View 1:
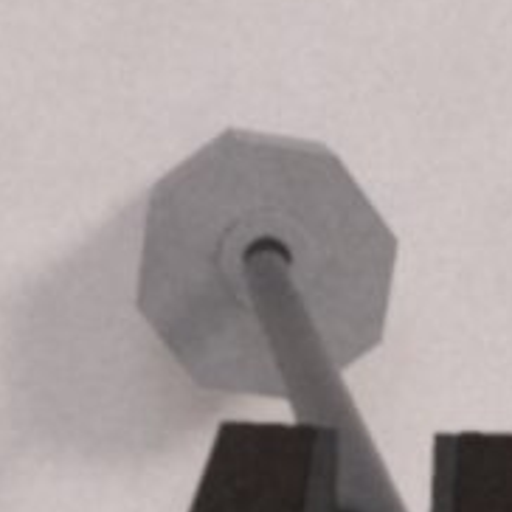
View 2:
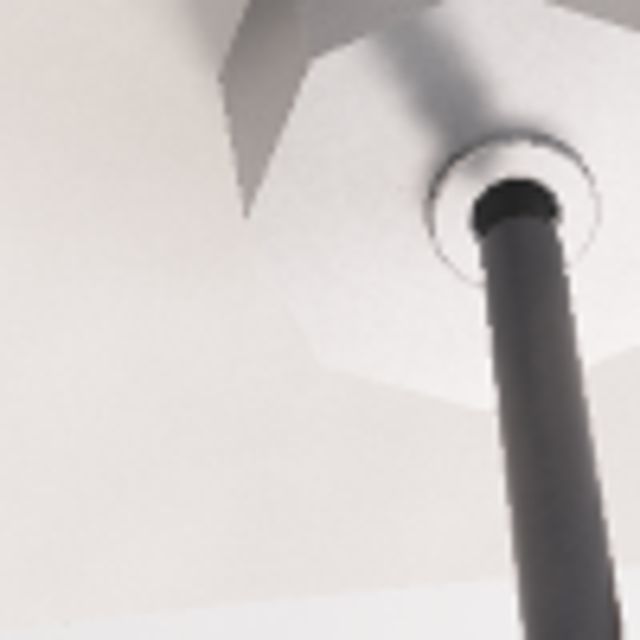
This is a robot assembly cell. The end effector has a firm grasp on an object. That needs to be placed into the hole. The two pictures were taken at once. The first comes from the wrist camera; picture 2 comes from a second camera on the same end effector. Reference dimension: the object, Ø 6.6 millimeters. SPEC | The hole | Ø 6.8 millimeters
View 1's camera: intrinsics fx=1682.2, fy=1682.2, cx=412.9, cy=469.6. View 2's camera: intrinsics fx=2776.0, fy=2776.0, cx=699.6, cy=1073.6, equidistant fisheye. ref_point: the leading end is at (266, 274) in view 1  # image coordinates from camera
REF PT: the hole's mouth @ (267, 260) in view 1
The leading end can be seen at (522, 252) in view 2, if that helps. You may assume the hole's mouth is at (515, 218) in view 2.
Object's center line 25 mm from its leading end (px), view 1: (285, 319)
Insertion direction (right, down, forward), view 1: [-0.12, -0.25, 0.96]
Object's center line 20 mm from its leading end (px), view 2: (539, 383)
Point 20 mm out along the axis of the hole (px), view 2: (558, 333)
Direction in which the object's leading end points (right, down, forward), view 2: [-0.11, -0.71, 0.69]
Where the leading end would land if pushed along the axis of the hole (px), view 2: (506, 211)
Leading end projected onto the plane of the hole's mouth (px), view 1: (264, 266)

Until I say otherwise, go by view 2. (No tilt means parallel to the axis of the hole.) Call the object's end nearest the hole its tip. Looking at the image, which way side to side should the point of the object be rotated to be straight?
Left

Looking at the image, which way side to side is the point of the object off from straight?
Right

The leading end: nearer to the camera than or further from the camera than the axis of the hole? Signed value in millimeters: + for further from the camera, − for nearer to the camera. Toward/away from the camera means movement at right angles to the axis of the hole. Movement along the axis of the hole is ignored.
-0.8

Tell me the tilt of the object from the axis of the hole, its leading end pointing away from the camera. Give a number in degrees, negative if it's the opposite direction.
0
